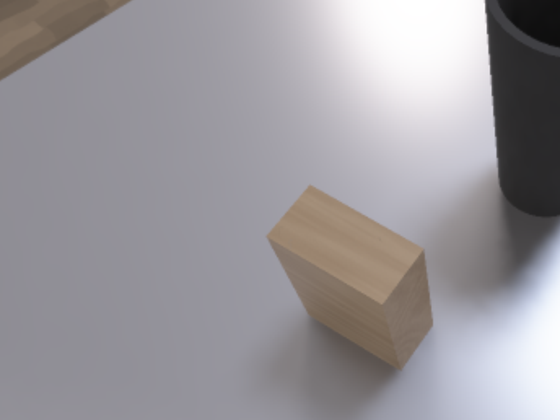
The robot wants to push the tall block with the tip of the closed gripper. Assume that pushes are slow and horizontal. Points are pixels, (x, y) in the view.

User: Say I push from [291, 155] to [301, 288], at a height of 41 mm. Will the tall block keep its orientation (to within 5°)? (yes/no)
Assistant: no
